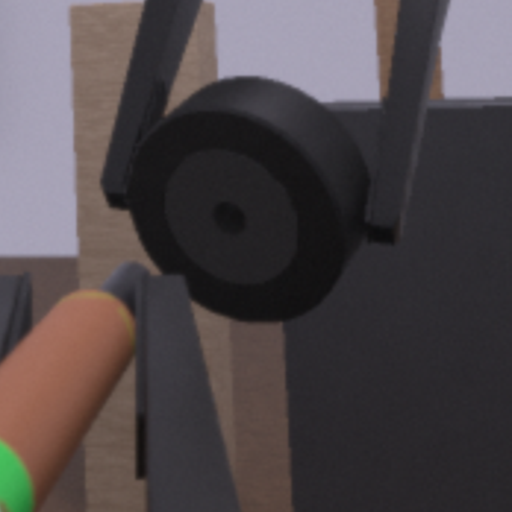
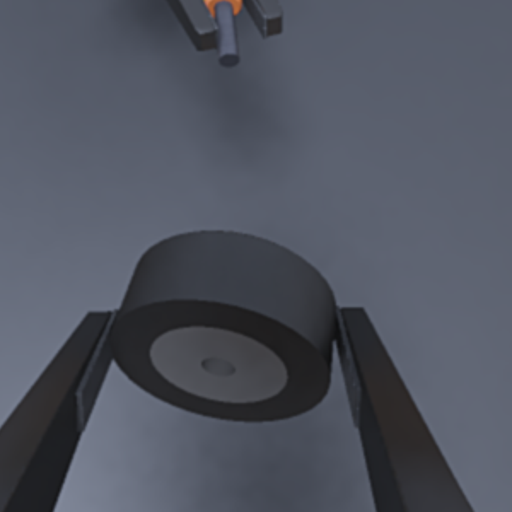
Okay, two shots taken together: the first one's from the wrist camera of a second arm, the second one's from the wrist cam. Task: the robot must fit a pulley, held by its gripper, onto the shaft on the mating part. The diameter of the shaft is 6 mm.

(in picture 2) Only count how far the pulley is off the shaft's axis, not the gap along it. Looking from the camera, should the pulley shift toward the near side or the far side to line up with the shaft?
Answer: Near side
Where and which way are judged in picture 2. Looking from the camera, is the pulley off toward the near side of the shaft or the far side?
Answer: Far side
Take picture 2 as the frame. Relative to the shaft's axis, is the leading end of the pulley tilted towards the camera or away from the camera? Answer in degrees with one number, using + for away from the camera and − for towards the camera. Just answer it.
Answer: 16
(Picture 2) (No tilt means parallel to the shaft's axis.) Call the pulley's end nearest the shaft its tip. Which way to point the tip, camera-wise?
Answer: Toward the camera.
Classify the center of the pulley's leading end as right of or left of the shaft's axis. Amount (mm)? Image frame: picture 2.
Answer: 4.7 mm left
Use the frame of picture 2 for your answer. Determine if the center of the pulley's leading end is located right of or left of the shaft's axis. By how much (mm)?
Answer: 4.7 mm left
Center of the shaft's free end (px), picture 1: [132, 282]
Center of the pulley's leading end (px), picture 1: [229, 218]
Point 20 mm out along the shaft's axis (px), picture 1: [161, 244]
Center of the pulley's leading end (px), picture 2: [234, 296]
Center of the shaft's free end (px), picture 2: [229, 60]
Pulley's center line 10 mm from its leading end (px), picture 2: [225, 334]
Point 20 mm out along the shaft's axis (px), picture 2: [235, 117]
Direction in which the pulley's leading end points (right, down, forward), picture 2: [0.15, -0.63, 0.76]
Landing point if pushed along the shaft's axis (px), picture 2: [214, 76]
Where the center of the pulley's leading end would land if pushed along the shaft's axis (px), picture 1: [162, 332]
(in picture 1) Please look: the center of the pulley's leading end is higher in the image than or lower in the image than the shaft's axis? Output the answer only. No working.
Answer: Lower
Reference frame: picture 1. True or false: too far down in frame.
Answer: True
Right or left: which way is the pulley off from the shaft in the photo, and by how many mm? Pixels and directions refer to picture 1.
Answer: Right, 4.3 mm
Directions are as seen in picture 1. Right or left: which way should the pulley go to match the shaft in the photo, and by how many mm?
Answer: Left, 4.3 mm
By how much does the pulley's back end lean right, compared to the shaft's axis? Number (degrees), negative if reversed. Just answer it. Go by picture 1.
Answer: 16
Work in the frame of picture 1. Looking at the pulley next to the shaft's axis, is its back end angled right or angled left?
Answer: Right
